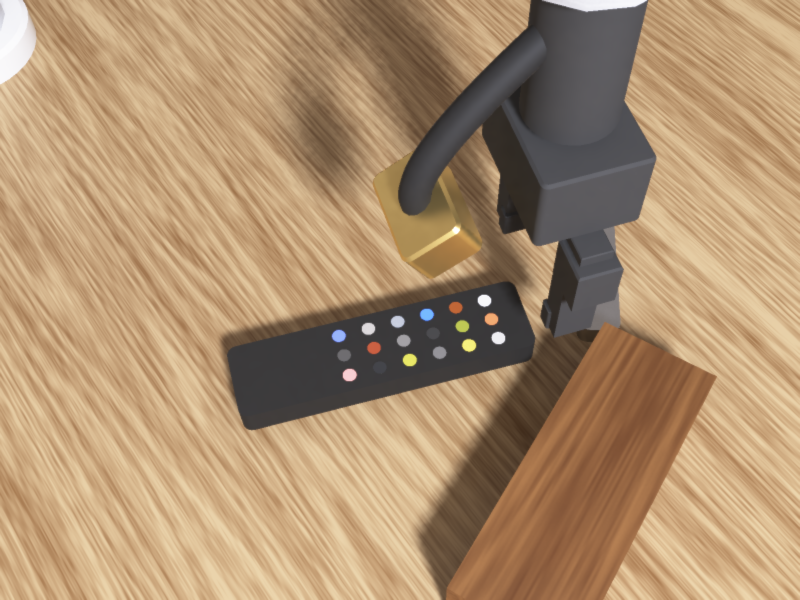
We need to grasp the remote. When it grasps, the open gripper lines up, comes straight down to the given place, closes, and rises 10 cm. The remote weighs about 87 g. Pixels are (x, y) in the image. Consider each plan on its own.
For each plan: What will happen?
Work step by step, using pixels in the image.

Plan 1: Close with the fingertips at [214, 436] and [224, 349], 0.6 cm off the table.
Way in: clear.
The fingers overlap it by 1.0 cm from their tips.
They only catch its edge, so the first finger pushes it aside.
Answer: A finger catches its edge, and pushes it aside.

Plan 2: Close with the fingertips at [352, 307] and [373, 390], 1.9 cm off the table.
Way in: clear.
Between the pads: nothing. They close 0.2 cm short of it.
Answer: The fingers miss it, and close on air.
